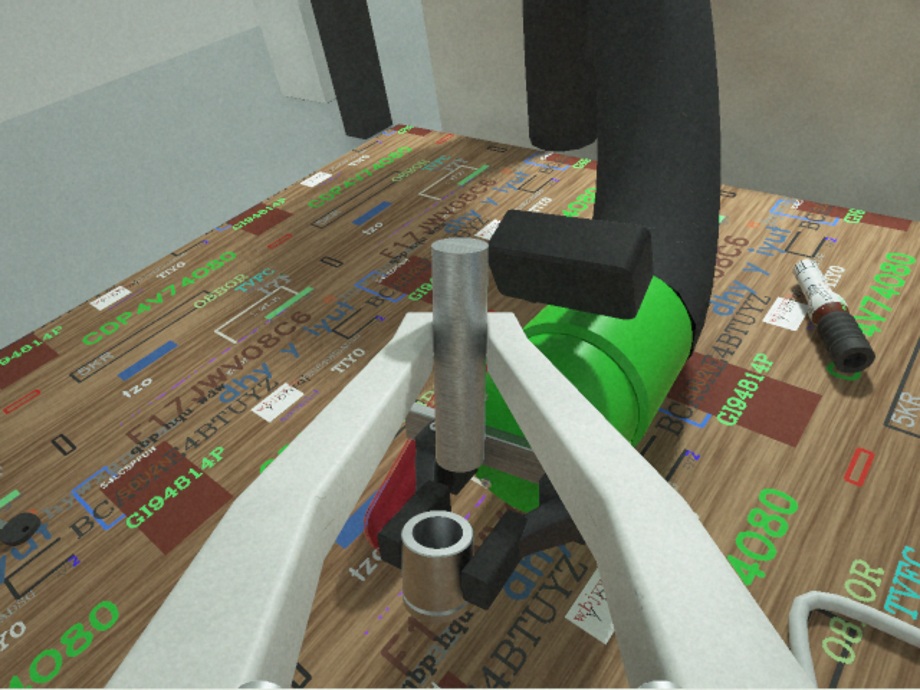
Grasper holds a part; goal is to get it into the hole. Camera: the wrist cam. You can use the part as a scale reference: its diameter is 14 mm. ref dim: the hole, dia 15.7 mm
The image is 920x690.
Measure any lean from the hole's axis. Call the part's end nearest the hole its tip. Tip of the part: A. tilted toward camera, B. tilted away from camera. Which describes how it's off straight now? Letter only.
B
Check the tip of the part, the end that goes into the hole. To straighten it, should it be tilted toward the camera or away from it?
Toward the camera
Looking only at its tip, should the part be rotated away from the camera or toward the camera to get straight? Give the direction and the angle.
Toward the camera, 4°
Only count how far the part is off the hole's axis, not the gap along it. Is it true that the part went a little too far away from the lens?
No
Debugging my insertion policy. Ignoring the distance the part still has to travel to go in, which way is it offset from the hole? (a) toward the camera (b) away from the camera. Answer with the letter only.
a
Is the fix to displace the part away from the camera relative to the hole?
Yes
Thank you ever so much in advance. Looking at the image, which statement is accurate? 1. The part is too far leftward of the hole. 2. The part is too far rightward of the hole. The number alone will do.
2
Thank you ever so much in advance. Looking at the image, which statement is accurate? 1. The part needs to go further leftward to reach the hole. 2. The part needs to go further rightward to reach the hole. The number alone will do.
1
